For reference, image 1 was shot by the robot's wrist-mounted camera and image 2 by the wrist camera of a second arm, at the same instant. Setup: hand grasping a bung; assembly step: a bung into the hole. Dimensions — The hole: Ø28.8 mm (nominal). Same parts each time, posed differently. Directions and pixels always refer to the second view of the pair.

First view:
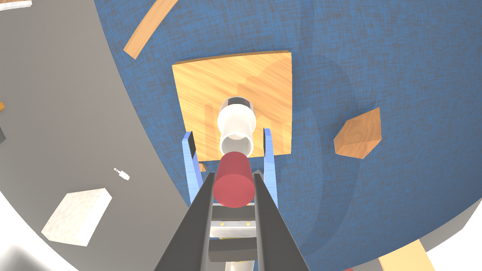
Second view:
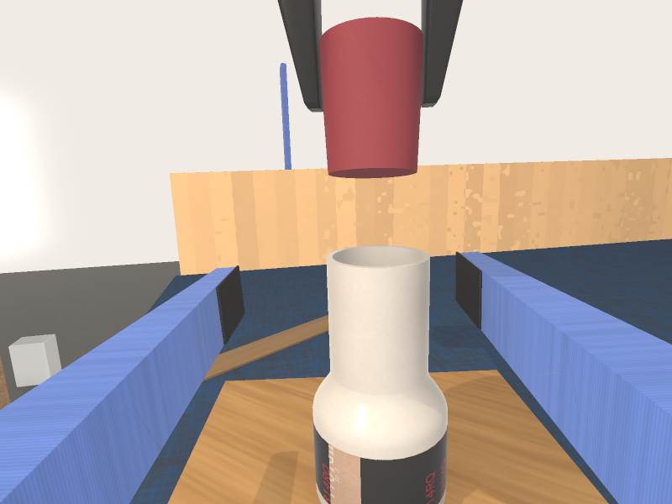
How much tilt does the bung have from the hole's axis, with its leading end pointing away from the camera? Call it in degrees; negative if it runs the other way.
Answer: -7.7

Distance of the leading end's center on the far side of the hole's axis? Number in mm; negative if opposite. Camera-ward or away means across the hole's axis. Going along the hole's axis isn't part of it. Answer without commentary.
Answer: -2.0

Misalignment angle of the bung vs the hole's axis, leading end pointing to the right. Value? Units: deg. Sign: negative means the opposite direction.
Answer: 0.0

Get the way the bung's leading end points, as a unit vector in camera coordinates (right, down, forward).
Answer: [0.02, 1.00, 0.07]

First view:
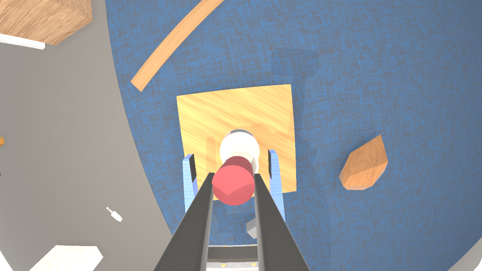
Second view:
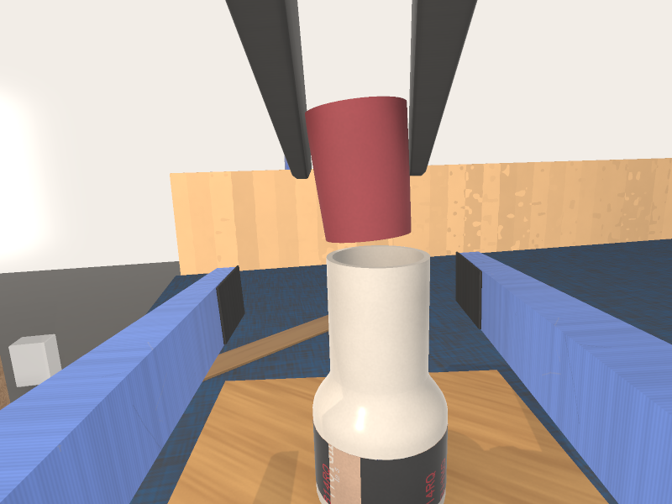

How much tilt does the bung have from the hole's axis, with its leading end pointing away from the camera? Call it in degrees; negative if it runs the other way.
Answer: -2.7

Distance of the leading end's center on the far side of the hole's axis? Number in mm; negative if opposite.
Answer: -1.7

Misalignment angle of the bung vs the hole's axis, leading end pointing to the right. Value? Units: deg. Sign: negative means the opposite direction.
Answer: 5.0

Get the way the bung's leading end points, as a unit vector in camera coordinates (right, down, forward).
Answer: [0.11, 0.98, 0.15]

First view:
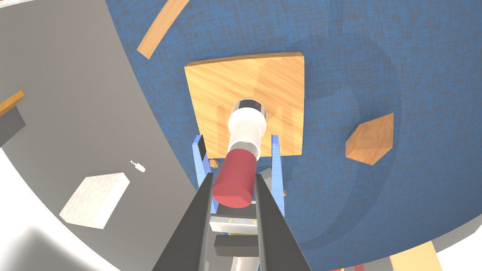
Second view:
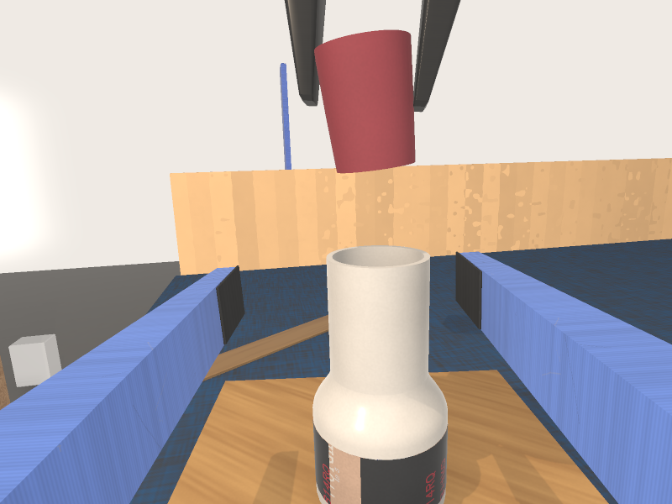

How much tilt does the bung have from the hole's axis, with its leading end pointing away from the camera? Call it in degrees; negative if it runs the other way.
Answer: 4.3

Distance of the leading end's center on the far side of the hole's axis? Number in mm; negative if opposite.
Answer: 13.6

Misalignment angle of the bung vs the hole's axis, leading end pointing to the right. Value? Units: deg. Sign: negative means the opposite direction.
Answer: 6.0

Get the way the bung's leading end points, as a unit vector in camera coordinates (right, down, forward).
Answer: [0.14, 0.96, 0.26]

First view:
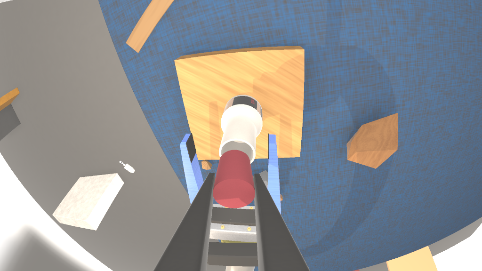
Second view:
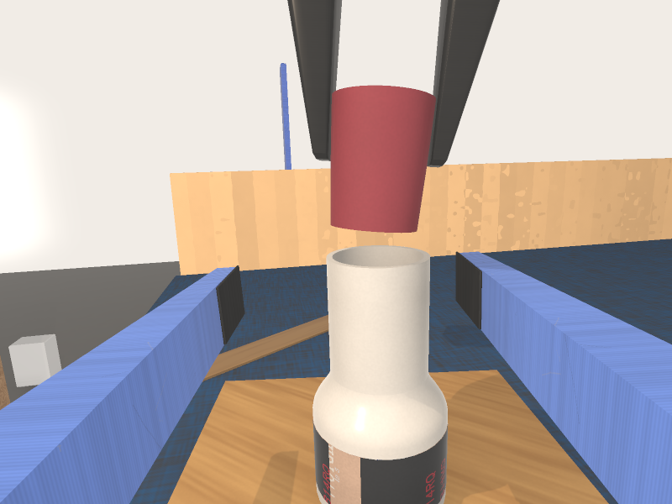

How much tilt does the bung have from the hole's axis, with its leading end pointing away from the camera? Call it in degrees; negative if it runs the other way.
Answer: -3.4

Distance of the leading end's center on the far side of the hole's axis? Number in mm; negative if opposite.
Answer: -2.3

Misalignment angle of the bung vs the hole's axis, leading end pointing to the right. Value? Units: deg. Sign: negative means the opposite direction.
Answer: -5.0

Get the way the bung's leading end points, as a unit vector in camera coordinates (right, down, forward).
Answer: [-0.06, 0.99, 0.15]
